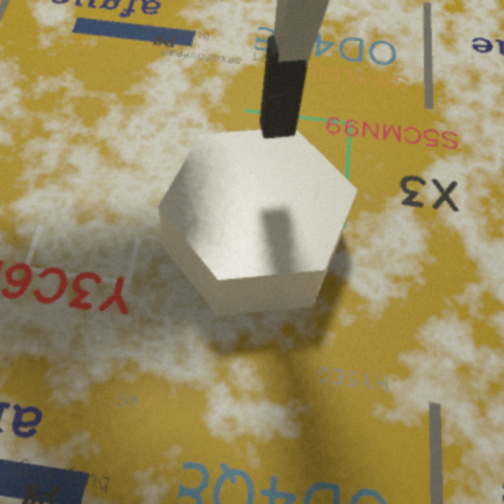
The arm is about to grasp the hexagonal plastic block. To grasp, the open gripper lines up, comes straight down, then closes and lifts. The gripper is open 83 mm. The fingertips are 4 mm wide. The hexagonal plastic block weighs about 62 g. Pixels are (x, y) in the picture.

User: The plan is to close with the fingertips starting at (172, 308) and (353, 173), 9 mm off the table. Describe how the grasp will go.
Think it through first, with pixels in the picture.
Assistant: Way in: clear.
The fingers overlap it by 17 mm from their tips.
Width at the pads: 55 mm
Once gripped, the pads press on it head-on.
Weight: about 62 g
Center of mass: (256, 220), 6 mm horizontally from the middle of where it's gripped
The pads can hold that.
Answer: It's held firmly, and lifts cleanly.
